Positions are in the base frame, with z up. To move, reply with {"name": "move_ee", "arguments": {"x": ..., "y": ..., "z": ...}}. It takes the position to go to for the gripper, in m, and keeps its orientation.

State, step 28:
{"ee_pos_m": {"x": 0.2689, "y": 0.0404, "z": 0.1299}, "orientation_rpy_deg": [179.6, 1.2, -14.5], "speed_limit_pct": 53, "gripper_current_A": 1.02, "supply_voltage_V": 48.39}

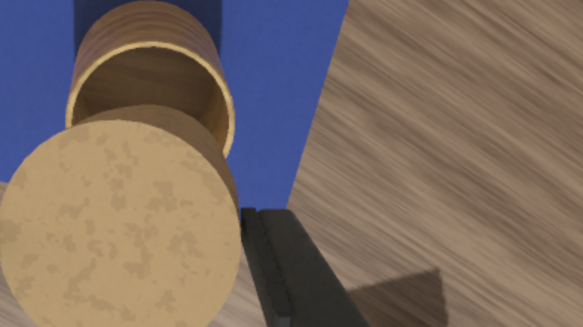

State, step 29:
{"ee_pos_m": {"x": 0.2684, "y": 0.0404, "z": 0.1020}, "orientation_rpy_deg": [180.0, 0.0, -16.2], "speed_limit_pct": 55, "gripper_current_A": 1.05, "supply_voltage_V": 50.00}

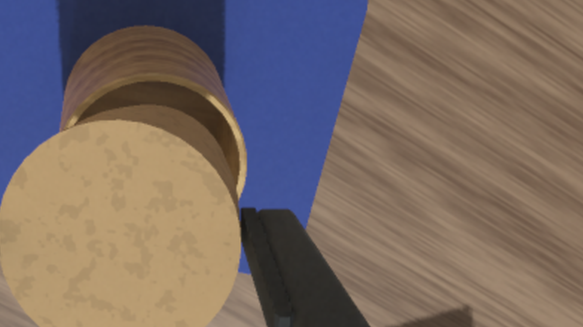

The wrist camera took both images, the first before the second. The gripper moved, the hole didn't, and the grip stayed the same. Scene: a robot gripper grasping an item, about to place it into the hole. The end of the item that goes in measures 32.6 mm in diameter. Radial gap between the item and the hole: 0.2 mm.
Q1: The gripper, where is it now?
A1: {"x": 0.2684, "y": 0.0404, "z": 0.1020}
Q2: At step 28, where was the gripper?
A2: {"x": 0.2689, "y": 0.0404, "z": 0.1299}
